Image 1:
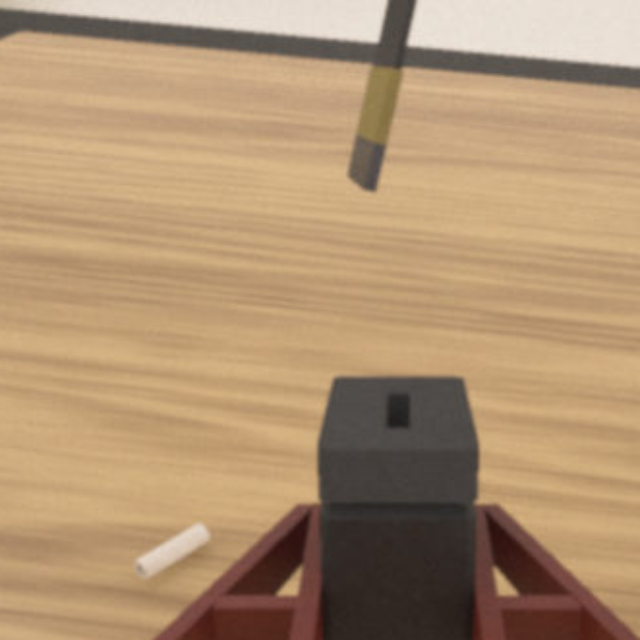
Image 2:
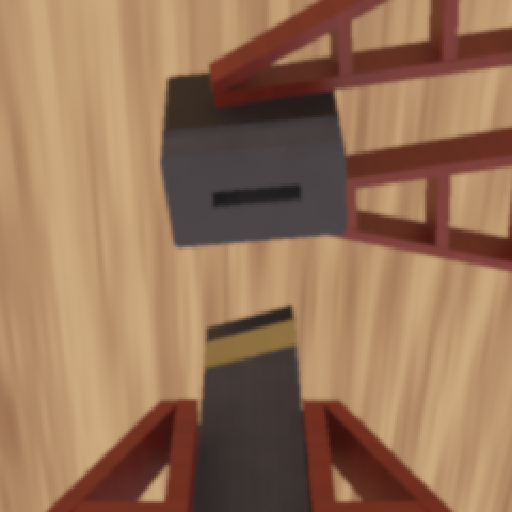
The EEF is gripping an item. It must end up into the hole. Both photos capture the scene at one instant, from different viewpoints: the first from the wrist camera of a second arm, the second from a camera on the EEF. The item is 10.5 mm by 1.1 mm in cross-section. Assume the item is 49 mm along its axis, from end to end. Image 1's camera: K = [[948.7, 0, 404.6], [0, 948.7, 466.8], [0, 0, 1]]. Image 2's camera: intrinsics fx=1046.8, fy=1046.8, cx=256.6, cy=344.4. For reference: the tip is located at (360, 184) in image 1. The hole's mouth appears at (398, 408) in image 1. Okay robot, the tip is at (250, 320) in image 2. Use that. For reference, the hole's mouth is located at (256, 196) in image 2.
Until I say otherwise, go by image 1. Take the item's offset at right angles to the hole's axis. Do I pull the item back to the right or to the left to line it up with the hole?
right
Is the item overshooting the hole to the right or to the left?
left
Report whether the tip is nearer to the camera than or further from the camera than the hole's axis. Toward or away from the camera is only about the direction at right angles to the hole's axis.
further
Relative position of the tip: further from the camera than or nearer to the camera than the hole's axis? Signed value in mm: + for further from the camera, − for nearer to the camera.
1.7
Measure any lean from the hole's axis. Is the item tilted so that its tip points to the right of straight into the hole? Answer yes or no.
no
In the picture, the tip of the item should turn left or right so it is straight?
right
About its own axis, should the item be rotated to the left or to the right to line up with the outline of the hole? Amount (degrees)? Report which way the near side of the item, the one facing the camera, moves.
11° left
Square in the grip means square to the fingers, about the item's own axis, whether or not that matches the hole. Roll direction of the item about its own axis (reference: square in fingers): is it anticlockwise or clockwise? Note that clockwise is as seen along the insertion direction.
anticlockwise
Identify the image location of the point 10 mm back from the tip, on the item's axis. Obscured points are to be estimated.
(386, 68)
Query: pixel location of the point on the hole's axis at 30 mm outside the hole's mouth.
(399, 74)
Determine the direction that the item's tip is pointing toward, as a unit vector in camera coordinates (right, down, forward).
[-0.24, 0.91, 0.34]
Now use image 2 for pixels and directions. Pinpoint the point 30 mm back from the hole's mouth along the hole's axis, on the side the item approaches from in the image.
(264, 347)
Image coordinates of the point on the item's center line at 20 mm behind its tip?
(250, 406)
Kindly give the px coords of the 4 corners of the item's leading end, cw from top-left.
(206, 327), (292, 304), (294, 312), (209, 335)
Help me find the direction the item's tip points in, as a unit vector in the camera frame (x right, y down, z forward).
[0.00, -0.46, 0.89]
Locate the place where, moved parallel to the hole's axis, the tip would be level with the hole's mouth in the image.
(246, 220)
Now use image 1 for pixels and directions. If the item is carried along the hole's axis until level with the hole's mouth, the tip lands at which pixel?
(363, 403)
